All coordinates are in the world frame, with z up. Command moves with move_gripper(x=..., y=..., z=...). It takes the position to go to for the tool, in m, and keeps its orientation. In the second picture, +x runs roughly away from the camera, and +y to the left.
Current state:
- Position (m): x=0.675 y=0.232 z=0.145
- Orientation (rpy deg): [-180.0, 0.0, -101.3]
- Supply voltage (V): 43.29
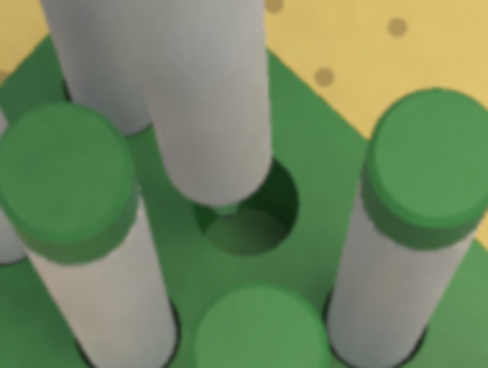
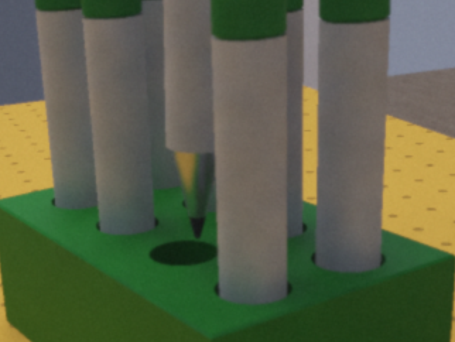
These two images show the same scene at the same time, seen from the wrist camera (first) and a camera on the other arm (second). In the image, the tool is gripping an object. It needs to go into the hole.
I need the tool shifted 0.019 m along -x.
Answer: move_gripper(x=0.656, y=0.232, z=0.145)

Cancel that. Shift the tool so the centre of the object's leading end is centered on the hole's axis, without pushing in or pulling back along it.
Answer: move_gripper(x=0.672, y=0.236, z=0.145)
